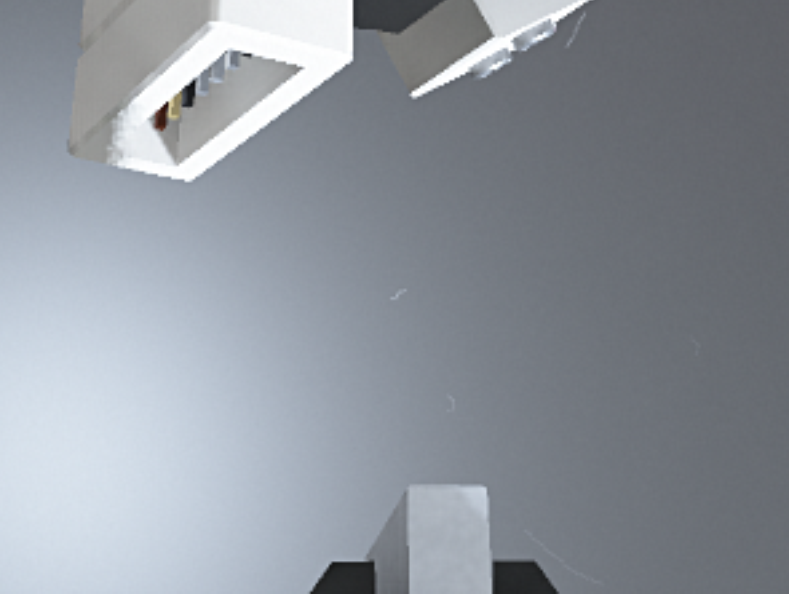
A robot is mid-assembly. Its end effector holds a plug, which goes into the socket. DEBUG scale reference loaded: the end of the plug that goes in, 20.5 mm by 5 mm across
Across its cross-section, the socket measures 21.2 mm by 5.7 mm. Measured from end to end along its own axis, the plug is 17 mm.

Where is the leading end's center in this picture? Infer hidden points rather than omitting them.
(421, 520)

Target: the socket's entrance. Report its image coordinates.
(200, 112)

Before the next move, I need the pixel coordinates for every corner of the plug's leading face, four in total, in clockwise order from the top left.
(407, 483), (486, 484), (433, 552), (365, 552)

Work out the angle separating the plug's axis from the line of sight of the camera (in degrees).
78

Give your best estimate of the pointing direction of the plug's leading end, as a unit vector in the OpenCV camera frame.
[-0.02, -0.85, 0.53]

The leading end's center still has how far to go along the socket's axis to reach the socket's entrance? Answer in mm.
26.5 mm

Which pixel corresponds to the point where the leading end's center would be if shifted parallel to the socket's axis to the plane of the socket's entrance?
(419, 152)

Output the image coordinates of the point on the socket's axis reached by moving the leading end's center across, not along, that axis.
(174, 500)

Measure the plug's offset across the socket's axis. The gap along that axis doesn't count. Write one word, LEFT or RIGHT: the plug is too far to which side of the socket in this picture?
RIGHT

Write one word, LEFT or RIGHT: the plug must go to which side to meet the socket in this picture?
LEFT

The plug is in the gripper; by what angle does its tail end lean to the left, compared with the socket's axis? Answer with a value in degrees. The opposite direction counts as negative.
-1

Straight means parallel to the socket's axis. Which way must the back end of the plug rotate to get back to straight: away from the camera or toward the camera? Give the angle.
Away from the camera, 3°

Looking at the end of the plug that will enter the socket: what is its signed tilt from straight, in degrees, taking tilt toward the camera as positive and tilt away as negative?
-3°

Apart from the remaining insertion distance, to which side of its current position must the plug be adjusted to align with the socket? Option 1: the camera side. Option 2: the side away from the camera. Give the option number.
1

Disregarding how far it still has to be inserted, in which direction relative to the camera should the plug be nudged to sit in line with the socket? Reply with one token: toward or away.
toward

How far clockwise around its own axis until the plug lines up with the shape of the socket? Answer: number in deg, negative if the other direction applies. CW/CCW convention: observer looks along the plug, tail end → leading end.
23
